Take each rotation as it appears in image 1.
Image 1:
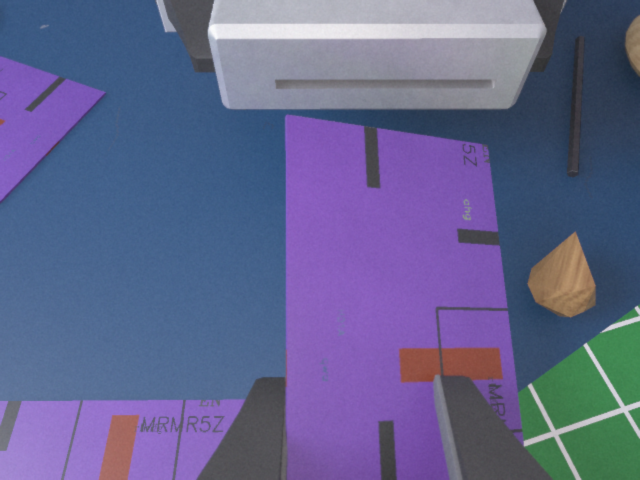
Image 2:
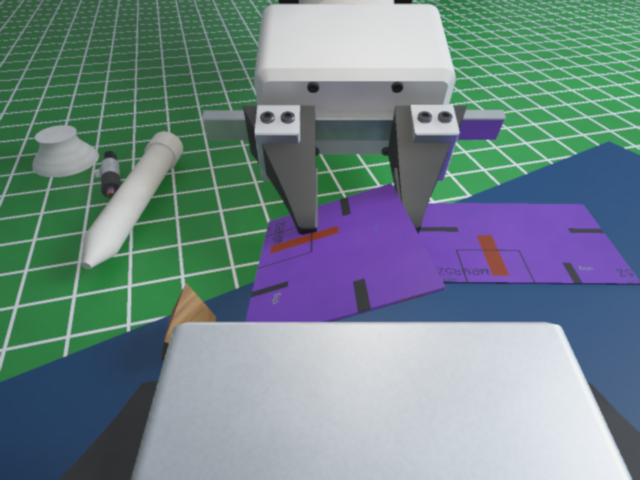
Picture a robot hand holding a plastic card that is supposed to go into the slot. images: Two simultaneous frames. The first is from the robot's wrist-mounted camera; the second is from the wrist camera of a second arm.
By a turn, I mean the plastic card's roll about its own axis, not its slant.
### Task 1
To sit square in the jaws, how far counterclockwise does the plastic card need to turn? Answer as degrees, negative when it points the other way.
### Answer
18.1

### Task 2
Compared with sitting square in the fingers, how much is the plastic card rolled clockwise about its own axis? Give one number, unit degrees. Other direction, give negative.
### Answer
18.1
